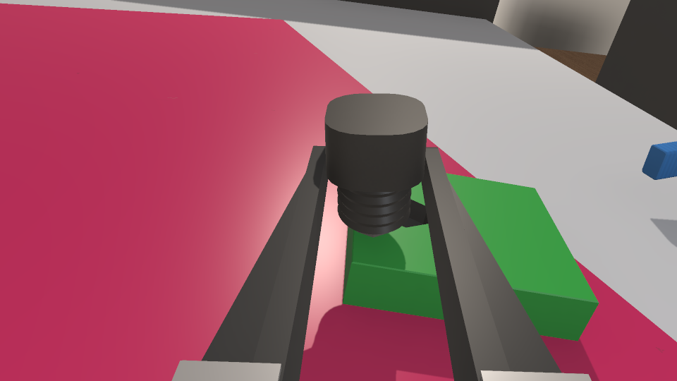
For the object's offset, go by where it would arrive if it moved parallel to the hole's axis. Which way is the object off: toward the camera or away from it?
Toward the camera, 18.3 mm.

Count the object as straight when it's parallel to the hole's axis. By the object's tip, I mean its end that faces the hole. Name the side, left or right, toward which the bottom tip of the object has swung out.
right

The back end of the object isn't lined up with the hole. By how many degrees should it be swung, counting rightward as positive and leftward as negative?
+10°

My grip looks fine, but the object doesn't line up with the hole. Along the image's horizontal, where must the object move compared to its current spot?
To the right of it.

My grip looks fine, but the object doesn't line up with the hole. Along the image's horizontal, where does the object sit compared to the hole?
To the left of it.
